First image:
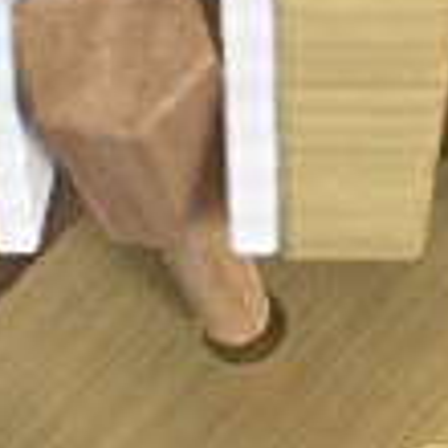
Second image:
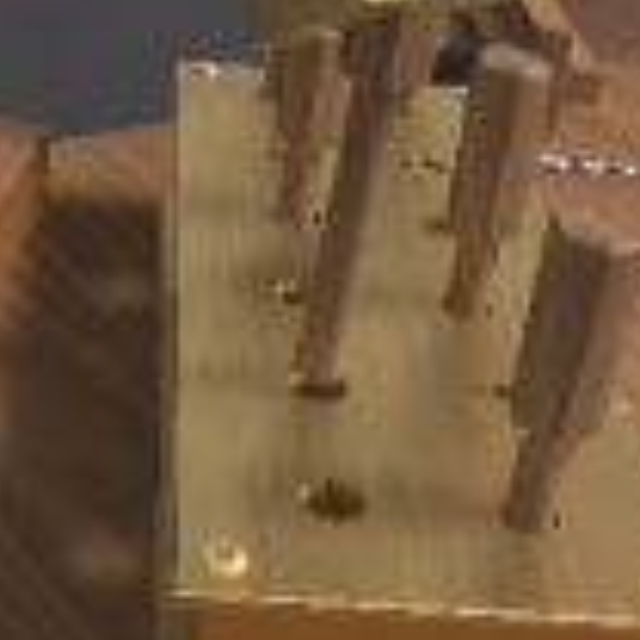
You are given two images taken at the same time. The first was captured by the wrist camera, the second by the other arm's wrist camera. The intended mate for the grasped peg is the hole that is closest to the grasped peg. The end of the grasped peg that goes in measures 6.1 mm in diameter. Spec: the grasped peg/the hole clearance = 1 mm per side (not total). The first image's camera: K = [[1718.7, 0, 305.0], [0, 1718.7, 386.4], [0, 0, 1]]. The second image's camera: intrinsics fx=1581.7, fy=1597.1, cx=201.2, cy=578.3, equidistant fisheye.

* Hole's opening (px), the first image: (242, 322)
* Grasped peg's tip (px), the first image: (235, 311)
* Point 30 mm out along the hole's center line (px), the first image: (205, 207)
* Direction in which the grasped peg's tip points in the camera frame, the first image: [0.06, 0.17, 0.98]
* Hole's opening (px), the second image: (318, 385)
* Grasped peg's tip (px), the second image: (316, 368)
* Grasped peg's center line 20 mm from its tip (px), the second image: (346, 233)
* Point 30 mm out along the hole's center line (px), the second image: (351, 170)
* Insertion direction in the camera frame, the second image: [-0.09, 0.78, 0.62]
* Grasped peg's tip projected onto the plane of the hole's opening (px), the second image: (314, 385)
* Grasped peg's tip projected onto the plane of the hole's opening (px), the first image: (237, 318)
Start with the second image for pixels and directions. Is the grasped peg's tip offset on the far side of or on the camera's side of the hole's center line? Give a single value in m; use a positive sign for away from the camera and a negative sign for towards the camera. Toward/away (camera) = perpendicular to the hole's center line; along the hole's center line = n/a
-0.0001
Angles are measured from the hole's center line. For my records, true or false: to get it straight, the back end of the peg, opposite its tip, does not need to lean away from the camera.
False
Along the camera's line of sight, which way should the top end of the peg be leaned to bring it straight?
Away from the camera
